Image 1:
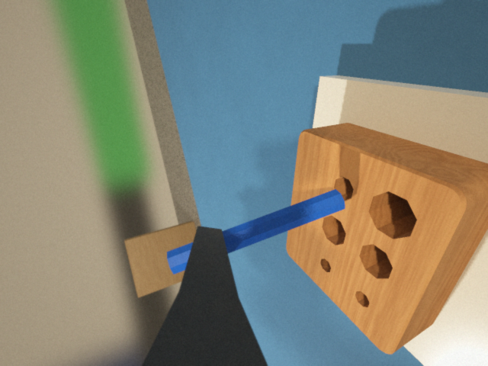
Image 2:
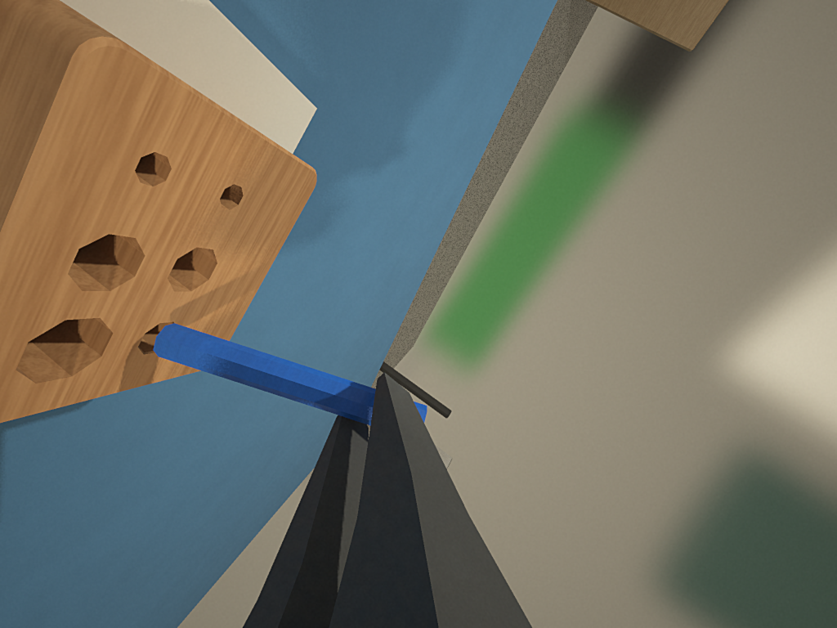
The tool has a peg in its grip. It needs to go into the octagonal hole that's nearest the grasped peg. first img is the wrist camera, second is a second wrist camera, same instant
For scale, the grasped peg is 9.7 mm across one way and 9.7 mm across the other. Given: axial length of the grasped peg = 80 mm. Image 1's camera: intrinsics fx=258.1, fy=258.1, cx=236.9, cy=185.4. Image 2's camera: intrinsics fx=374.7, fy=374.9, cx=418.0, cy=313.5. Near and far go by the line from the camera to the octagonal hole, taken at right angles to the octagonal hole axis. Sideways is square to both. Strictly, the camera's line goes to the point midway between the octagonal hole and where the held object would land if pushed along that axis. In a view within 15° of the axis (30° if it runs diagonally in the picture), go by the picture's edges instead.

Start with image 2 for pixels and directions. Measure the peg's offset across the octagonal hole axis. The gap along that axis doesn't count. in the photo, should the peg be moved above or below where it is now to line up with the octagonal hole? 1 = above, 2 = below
2
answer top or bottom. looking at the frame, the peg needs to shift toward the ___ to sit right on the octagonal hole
bottom
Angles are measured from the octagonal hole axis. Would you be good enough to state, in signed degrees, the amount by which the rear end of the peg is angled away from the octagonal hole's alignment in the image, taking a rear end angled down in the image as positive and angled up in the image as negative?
-18.7°
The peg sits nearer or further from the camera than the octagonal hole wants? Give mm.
Nearer, 4.1 mm.
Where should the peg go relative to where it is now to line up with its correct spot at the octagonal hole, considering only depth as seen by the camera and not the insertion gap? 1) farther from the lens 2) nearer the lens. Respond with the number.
1
